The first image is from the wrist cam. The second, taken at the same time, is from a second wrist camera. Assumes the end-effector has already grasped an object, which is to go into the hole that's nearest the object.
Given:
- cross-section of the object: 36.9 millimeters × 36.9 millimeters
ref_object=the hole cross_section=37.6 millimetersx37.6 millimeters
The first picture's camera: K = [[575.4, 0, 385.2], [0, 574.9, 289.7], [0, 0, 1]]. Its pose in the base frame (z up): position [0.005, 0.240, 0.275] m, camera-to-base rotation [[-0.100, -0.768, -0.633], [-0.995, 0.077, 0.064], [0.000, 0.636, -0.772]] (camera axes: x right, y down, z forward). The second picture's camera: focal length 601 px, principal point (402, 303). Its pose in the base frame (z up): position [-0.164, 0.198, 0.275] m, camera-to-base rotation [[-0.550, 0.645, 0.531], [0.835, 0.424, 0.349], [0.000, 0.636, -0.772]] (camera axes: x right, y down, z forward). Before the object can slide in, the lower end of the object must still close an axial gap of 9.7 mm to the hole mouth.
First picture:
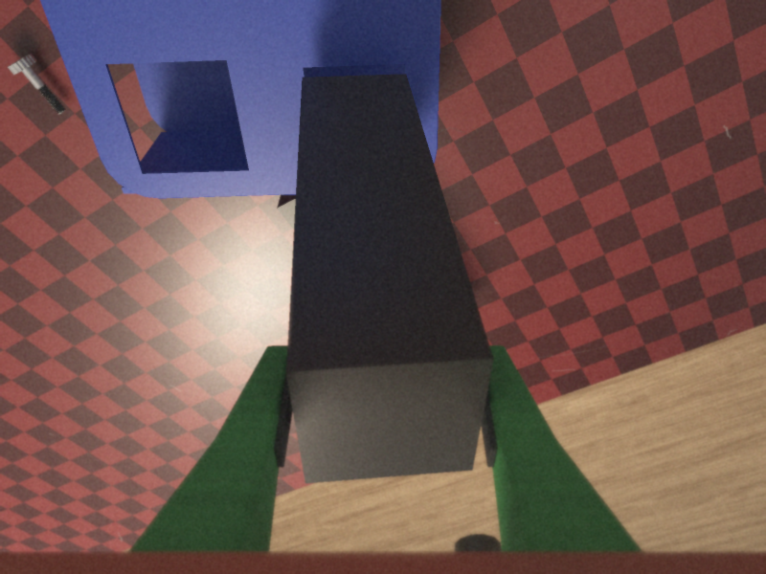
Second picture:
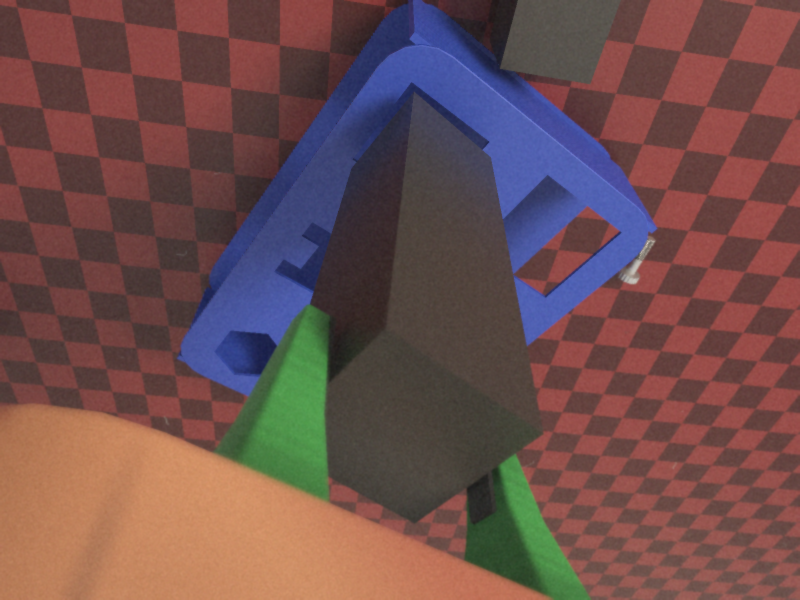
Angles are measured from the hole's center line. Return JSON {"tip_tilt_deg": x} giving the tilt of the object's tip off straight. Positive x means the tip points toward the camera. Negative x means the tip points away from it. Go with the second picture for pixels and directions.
{"tip_tilt_deg": -5}

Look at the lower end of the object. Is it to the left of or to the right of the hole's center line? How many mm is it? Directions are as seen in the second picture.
left, 0.2 mm

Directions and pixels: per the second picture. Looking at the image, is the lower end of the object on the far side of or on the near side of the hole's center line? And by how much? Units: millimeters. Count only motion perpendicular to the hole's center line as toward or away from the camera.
far side, 0.2 mm

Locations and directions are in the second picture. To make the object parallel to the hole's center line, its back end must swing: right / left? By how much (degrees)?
right, 3°

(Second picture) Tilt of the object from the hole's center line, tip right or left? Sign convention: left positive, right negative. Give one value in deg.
-3

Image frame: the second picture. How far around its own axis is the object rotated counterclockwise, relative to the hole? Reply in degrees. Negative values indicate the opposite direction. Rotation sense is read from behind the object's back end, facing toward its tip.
-2

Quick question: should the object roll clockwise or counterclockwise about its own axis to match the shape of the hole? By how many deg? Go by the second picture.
counterclockwise, 2°

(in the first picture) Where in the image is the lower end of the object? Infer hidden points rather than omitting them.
(356, 124)

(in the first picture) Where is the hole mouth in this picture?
(357, 115)

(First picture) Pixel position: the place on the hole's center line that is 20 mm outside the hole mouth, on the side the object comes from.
(355, 137)

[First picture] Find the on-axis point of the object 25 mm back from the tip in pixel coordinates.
(359, 156)

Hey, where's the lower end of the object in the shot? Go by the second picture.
(420, 162)

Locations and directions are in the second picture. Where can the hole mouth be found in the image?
(420, 150)

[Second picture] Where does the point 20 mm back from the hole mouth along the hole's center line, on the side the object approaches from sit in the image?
(421, 175)

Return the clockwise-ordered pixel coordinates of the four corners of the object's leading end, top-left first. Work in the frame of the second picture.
(414, 91), (490, 157), (425, 225), (351, 168)

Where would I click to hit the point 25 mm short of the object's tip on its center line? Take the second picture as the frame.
(418, 190)

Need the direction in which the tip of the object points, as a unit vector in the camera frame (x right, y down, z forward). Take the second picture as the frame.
[0.05, -0.57, 0.82]

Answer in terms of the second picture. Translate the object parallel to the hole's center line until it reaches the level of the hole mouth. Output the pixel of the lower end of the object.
(419, 151)

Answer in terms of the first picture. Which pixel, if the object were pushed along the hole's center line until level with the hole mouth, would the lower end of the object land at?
(357, 114)
